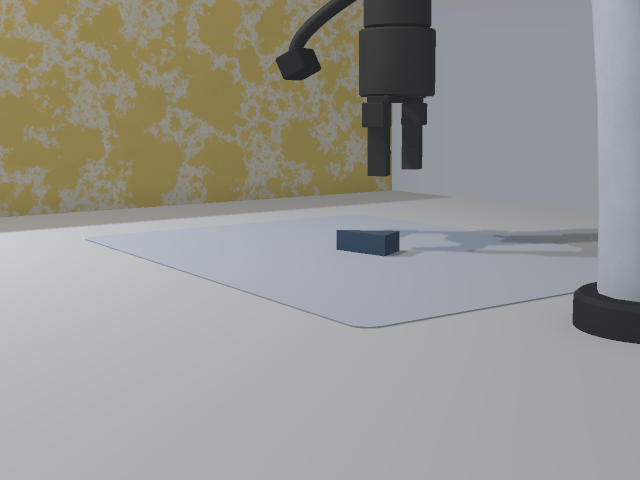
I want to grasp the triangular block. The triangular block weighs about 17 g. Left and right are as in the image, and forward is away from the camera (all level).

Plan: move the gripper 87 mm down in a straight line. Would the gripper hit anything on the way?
Yes.
